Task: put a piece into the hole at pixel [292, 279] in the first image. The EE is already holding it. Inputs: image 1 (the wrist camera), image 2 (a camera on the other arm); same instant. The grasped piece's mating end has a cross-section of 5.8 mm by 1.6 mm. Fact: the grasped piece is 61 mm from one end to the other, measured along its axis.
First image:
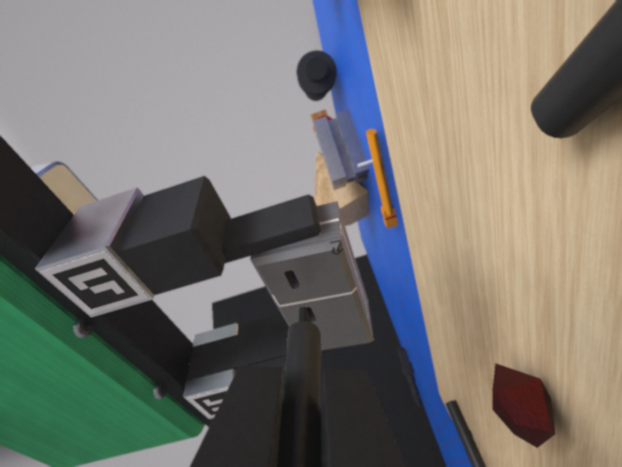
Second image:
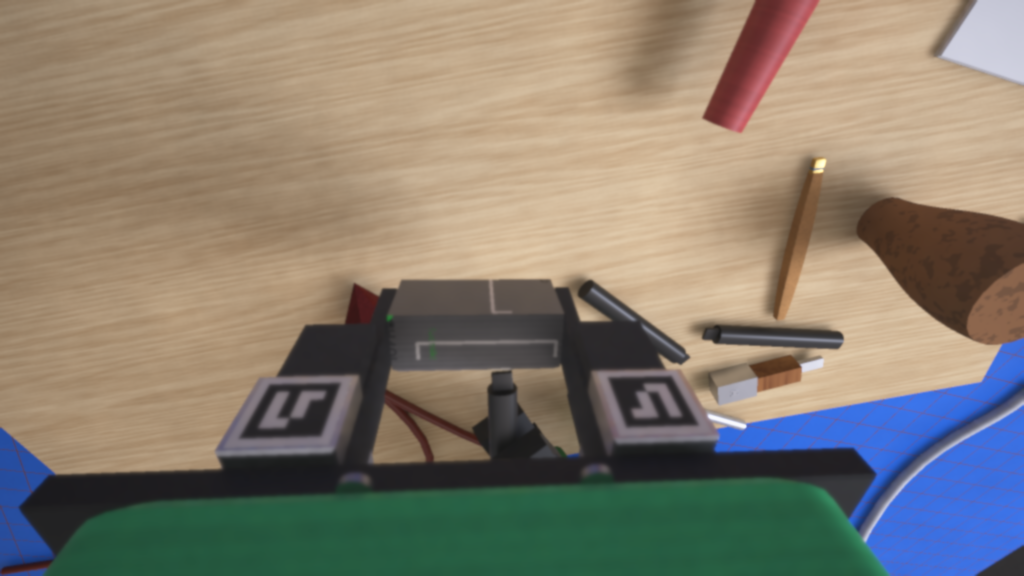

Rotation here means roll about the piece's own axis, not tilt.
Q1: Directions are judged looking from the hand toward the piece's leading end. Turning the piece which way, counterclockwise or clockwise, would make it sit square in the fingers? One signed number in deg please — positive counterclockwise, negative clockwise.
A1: -16
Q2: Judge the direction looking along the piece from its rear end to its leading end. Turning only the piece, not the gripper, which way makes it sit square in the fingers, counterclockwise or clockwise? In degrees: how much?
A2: Clockwise, 16°
